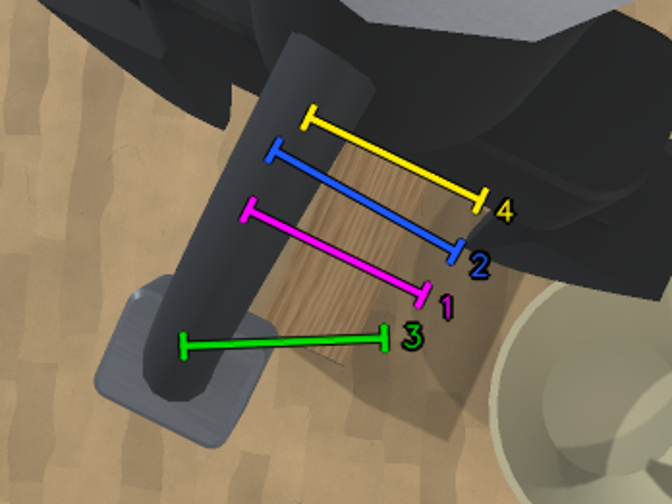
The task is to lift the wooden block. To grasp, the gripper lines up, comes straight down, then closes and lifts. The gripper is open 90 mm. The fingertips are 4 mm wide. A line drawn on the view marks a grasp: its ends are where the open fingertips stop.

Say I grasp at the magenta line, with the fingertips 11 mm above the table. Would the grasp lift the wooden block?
Yes.
